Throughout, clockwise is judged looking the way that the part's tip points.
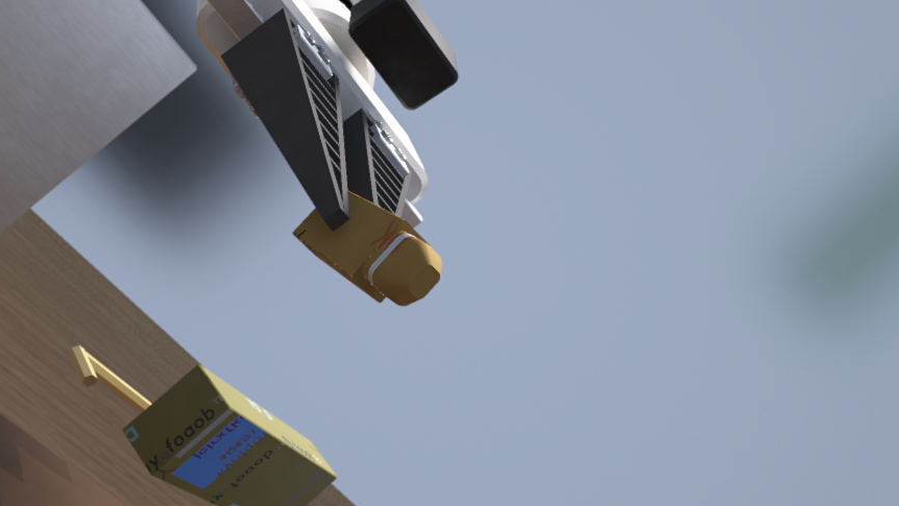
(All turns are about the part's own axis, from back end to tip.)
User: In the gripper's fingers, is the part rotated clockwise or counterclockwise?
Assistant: clockwise
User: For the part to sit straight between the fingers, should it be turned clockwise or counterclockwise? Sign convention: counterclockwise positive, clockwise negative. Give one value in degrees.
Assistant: +5
